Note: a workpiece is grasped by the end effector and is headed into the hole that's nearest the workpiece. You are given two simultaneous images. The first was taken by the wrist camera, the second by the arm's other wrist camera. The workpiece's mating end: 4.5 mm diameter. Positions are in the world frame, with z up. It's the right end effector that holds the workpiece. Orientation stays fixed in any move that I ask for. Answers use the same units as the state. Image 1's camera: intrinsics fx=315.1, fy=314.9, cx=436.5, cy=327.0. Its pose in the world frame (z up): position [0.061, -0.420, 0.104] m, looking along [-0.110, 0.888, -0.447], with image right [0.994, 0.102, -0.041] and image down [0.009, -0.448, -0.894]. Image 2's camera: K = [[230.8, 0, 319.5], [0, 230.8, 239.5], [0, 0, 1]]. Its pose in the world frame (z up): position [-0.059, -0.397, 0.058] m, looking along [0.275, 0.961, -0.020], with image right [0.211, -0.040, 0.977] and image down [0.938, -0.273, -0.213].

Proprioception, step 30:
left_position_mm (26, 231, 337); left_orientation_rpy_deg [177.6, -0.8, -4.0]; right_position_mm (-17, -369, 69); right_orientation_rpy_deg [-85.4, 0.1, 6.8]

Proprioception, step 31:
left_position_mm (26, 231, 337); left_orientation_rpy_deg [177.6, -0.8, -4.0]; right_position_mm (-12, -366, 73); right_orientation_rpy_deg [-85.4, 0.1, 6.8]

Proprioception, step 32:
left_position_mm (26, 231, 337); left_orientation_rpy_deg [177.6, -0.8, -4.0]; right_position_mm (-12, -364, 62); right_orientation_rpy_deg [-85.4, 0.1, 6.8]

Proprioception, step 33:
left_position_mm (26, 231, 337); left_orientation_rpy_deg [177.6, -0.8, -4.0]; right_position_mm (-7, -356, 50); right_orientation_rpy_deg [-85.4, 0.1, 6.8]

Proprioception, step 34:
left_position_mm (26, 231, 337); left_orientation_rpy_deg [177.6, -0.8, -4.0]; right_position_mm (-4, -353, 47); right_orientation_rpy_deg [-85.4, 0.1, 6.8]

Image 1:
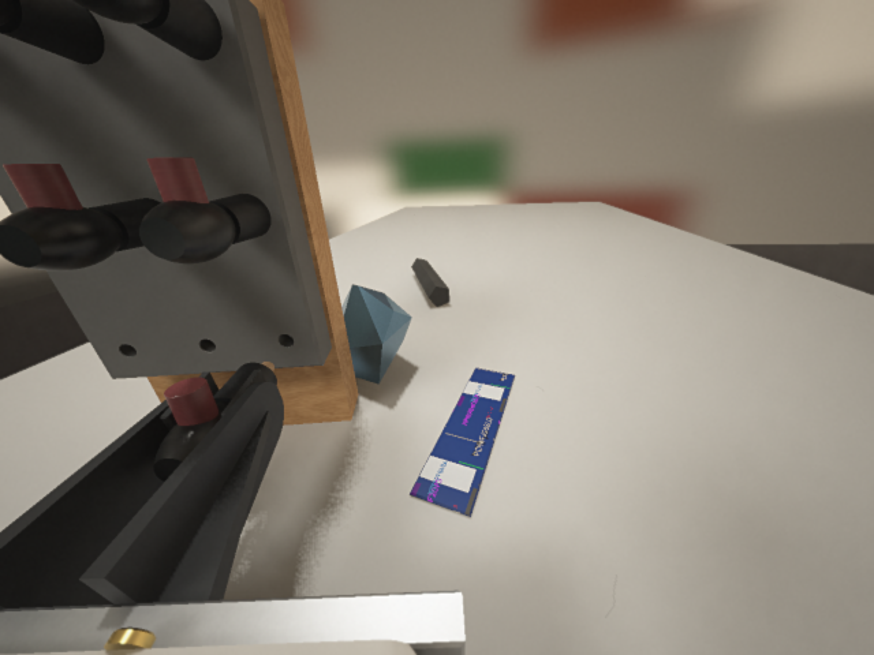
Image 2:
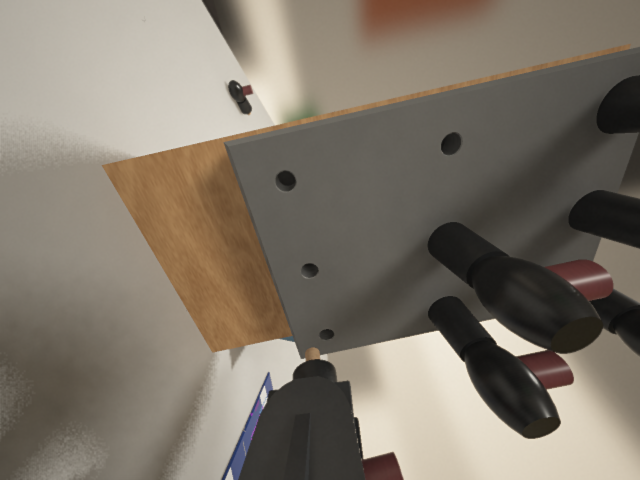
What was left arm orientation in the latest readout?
[177.6, -0.8, -4.0]
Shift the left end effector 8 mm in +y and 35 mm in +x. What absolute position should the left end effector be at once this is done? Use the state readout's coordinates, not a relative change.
(61, 239, 337)
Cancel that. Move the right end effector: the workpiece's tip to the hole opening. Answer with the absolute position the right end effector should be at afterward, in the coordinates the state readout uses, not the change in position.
(-2, -343, 52)
